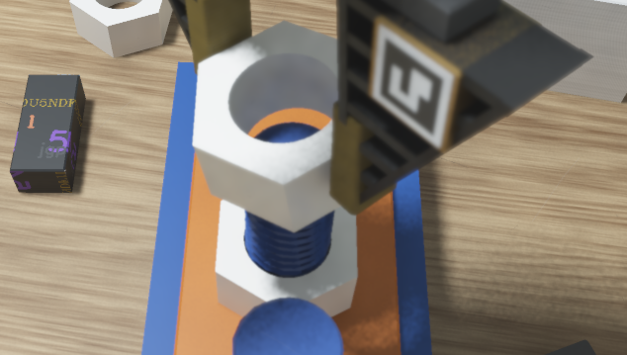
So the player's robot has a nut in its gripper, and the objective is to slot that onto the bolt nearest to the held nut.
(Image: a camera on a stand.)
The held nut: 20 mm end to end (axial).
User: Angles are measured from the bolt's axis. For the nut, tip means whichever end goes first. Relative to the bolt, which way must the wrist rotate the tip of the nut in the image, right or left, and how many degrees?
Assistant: Left, 8 degrees
